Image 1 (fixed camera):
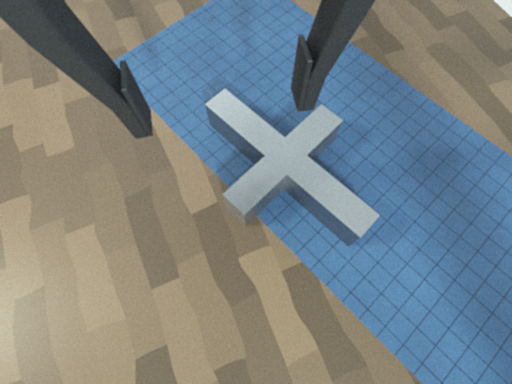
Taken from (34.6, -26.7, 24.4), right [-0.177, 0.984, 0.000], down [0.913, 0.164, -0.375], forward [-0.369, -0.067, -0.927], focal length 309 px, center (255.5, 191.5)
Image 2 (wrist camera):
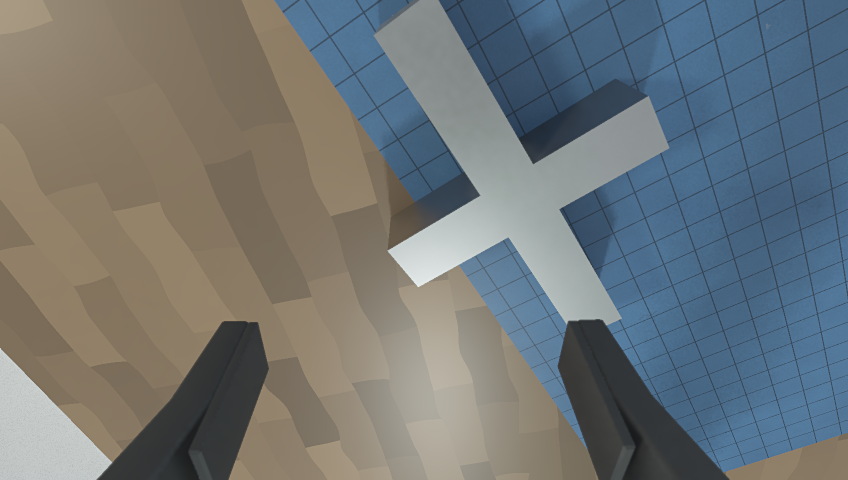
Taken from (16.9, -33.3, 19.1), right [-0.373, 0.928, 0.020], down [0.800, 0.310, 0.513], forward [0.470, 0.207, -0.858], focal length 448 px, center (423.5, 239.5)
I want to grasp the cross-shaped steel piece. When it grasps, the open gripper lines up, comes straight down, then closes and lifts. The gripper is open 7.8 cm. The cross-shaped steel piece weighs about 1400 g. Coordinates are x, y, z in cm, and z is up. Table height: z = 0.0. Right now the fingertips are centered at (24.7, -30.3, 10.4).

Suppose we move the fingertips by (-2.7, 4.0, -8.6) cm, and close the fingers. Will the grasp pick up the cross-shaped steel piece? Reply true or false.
true

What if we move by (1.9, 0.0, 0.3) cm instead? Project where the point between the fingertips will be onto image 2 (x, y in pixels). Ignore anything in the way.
(387, 399)

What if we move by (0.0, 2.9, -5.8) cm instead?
(484, 257)

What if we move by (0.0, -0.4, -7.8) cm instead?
(405, 206)

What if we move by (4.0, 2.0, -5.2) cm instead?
(423, 333)

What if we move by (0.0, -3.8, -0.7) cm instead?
(276, 285)

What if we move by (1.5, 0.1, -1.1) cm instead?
(399, 354)

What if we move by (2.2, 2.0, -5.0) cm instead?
(440, 306)

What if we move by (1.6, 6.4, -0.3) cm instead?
(584, 427)
